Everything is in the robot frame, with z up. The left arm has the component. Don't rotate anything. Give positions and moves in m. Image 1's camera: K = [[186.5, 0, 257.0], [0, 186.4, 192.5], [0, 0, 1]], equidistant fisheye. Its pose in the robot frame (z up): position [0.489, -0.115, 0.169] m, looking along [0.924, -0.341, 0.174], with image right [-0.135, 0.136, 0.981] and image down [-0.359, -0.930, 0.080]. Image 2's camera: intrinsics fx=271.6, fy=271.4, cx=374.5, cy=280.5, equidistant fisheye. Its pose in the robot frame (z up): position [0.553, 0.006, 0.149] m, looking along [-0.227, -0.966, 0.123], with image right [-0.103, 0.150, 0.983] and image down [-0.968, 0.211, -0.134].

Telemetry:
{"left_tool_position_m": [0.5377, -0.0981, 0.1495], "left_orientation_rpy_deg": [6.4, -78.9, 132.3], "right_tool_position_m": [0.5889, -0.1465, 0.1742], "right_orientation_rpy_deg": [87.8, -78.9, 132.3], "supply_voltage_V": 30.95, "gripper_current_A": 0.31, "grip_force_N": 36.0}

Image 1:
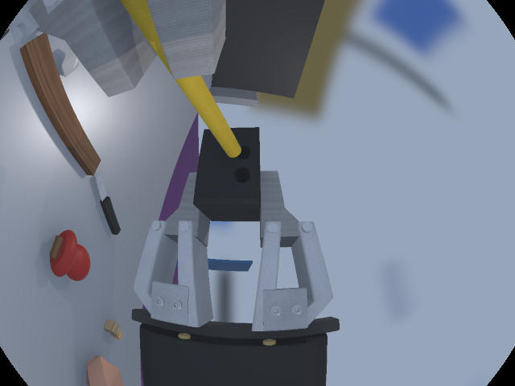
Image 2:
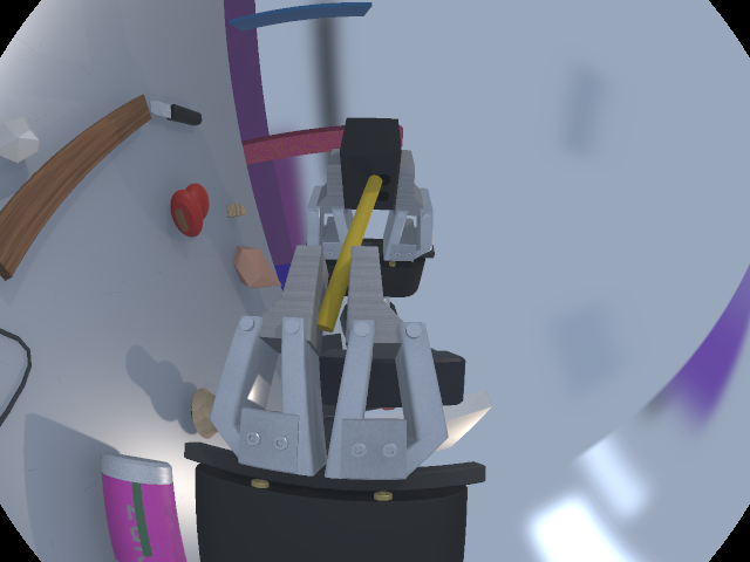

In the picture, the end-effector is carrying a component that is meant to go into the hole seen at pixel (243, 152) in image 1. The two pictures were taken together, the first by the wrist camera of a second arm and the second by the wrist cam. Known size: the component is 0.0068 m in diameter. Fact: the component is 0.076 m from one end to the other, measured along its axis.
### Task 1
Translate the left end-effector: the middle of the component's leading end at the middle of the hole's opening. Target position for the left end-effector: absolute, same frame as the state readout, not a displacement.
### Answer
[0.5377, -0.0983, 0.1536]
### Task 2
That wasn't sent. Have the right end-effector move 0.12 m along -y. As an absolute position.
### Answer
[0.5889, -0.2665, 0.1742]
